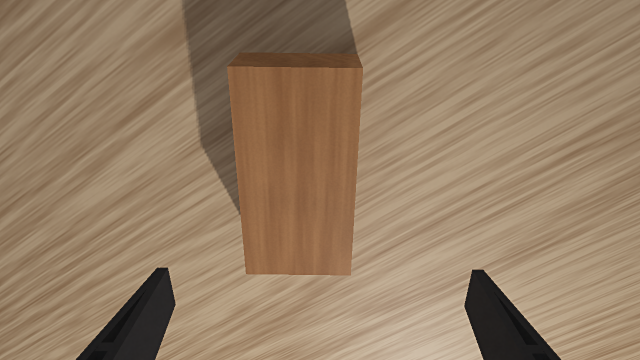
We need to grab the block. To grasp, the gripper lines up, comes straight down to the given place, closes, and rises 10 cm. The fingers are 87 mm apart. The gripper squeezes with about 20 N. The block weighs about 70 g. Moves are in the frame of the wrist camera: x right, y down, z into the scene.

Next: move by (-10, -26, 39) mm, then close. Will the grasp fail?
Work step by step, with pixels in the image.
Open fingertips: (180, 194) and (405, 195)
Their height above the table: 34 mm
Way in: clear.
Between the pads: nothing. They close 8 mm short of it.
Answer: Yes.
